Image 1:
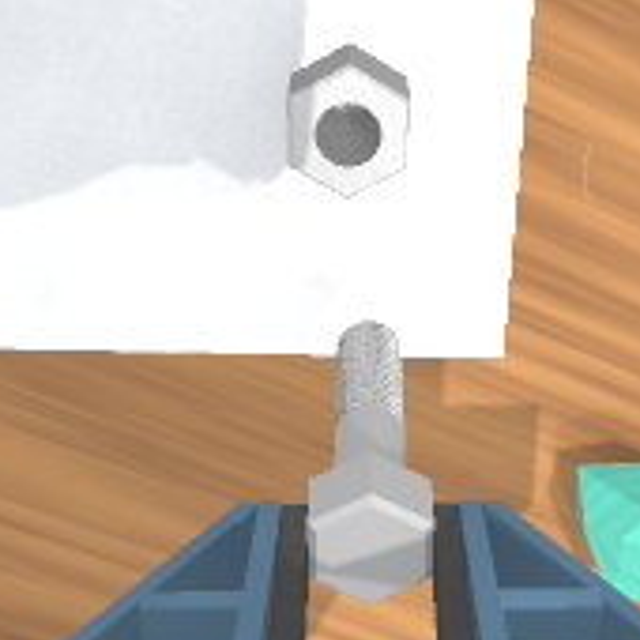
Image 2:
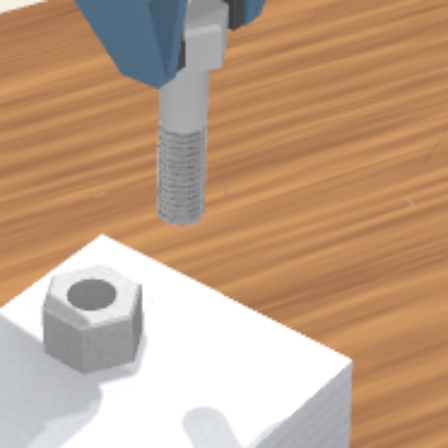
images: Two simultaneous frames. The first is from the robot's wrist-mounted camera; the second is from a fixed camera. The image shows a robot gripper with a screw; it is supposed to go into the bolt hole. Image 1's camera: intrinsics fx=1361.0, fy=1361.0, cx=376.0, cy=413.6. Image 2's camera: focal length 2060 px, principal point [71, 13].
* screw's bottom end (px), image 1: [368, 346]
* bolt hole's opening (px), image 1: [348, 135]
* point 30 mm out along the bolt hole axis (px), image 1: [344, 264]
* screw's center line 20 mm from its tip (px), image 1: [369, 475]
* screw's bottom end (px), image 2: [180, 212]
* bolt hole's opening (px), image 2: [91, 294]
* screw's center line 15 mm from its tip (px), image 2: [183, 114]
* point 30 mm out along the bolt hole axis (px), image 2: [82, 105]
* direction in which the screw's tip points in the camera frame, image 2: [0.01, 0.84, 0.55]
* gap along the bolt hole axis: 18.6 mm
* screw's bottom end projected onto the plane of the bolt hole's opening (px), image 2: [183, 327]
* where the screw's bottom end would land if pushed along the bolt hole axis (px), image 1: [367, 261]

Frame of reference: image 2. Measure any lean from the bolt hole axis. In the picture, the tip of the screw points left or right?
left

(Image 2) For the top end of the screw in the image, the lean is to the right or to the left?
right

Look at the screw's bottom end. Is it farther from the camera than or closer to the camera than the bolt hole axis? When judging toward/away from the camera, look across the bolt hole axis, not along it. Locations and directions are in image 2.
closer

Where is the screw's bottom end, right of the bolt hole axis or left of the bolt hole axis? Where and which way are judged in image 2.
right

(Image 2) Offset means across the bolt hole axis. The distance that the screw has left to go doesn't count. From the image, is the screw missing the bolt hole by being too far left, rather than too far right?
No

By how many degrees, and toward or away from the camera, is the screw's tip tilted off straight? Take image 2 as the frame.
2 degrees, away from the camera.

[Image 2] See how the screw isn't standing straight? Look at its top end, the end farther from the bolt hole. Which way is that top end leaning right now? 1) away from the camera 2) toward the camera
2

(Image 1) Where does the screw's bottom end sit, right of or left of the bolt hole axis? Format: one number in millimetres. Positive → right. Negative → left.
2.1

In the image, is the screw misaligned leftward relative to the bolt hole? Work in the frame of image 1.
No
